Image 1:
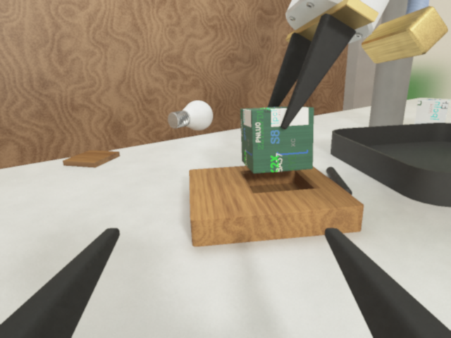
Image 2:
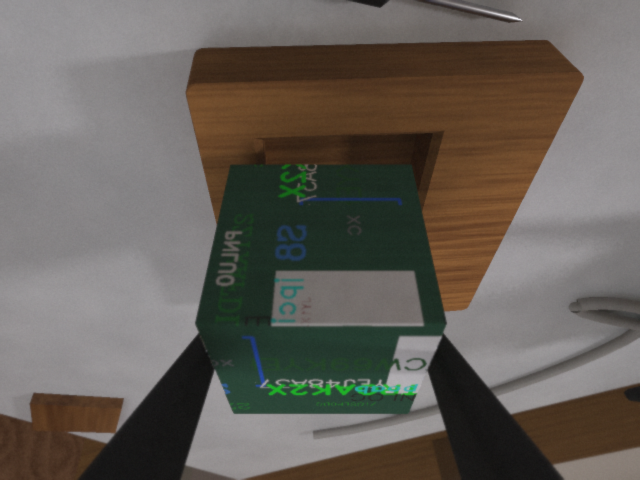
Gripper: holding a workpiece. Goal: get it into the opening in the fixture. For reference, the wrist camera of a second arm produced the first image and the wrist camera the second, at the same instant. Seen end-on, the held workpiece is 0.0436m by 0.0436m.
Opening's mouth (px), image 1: [276, 178]
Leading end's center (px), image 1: [274, 165]
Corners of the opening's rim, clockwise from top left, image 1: [242, 171], [295, 167], [316, 187], [253, 192]
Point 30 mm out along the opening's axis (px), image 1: [277, 140]
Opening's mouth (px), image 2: [344, 203]
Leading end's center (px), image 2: [320, 225]
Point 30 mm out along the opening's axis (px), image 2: [360, 288]
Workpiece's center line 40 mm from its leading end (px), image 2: [320, 361]
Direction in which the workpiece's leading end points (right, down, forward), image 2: [0.00, -0.74, 0.67]
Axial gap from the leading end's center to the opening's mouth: 8.6 mm
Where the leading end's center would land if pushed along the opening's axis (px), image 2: [318, 203]
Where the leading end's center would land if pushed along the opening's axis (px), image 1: [274, 175]
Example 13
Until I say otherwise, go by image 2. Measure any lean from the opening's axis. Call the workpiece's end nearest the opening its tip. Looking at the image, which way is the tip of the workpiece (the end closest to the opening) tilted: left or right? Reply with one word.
right
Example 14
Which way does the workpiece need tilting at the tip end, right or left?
Left
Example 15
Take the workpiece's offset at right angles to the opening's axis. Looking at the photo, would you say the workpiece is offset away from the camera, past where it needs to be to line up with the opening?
No
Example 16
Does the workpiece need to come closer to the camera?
No.
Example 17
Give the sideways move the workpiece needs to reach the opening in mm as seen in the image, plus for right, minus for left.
+7.7 mm
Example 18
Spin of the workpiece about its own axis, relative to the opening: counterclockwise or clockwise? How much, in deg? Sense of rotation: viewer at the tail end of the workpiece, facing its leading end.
Counterclockwise, 1 degree
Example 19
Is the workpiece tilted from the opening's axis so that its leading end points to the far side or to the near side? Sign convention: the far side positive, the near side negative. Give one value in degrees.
1
